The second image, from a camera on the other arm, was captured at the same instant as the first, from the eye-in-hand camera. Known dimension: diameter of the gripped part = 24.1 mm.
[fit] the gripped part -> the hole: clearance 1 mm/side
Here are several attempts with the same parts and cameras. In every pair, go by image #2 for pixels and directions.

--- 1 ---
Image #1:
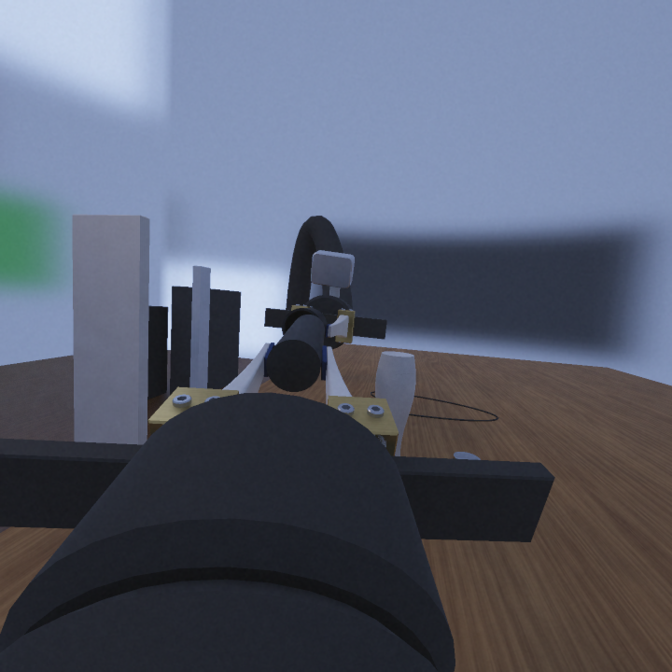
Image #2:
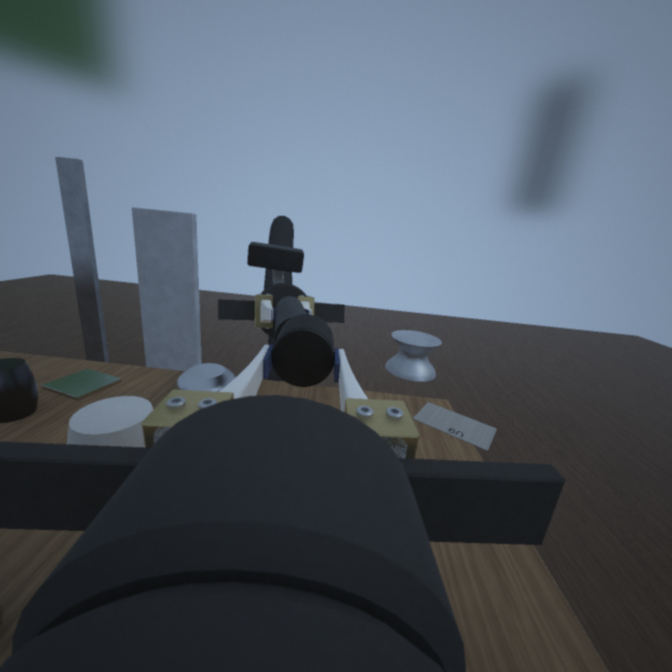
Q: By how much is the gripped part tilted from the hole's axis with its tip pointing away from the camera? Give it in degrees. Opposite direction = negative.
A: -5.9

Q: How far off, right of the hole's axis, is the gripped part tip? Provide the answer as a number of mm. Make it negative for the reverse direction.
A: -6

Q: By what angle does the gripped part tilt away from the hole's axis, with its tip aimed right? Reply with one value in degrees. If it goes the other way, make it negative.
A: 7.4

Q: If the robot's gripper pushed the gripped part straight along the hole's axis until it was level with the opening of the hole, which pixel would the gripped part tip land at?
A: [294, 340]

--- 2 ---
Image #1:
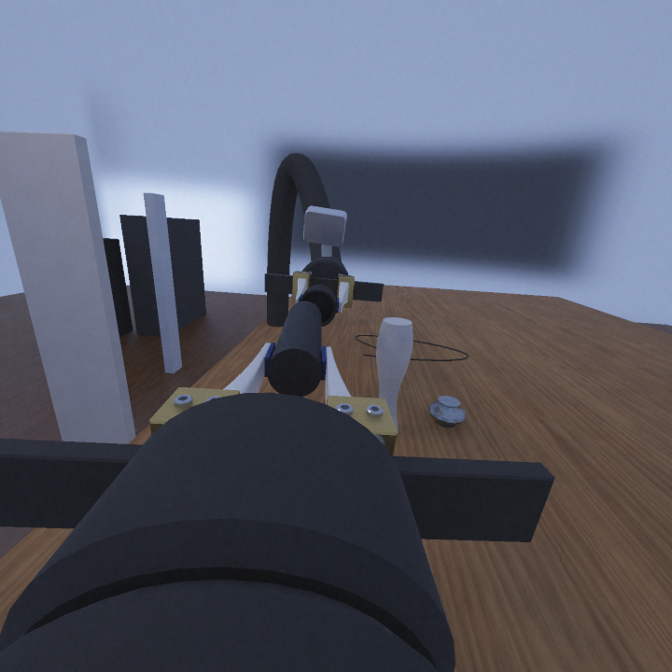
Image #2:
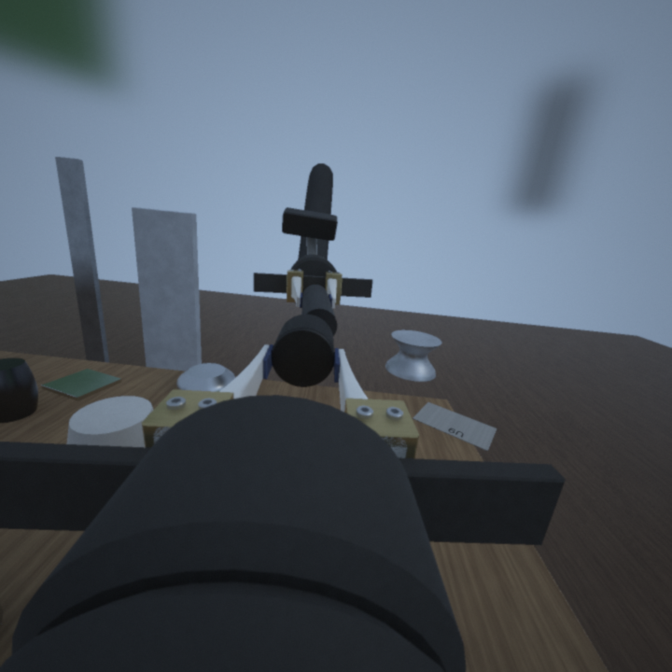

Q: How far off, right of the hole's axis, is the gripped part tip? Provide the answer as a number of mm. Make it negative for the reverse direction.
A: 7

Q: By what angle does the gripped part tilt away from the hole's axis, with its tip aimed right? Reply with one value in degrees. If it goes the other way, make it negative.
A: 3.3

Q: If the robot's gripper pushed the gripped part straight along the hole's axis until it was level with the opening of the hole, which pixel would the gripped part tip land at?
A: [318, 340]

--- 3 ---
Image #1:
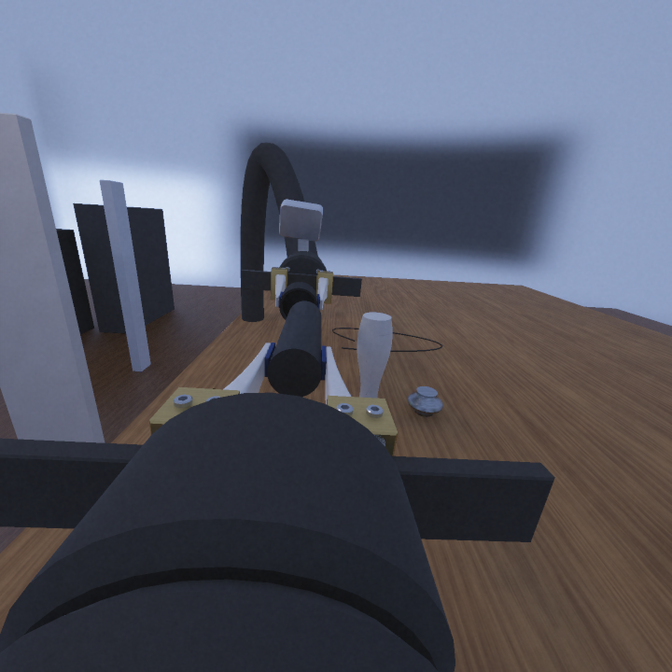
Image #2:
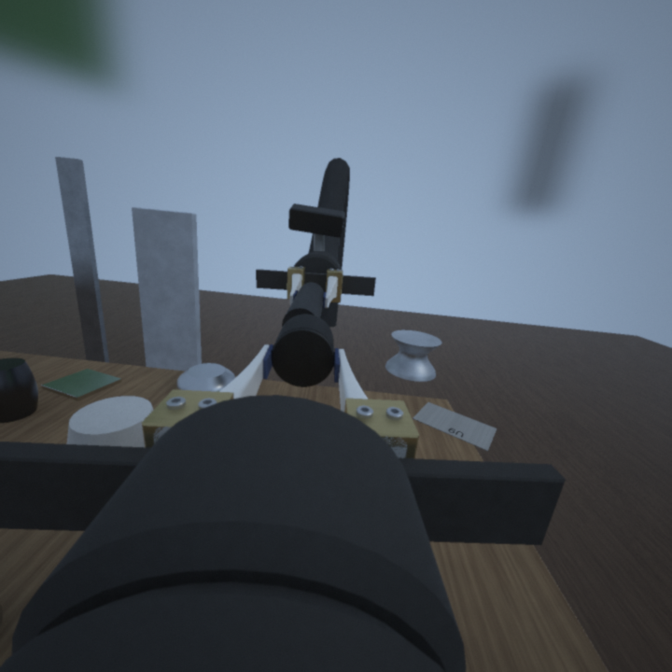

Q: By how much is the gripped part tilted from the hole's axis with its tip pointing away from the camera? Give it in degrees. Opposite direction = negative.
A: 1.5

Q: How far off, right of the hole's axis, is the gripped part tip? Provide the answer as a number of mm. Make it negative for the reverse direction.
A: -5

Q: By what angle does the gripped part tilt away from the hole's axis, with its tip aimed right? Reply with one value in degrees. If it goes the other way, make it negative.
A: -1.6

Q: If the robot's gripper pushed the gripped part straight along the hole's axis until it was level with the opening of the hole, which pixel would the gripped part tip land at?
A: [296, 339]
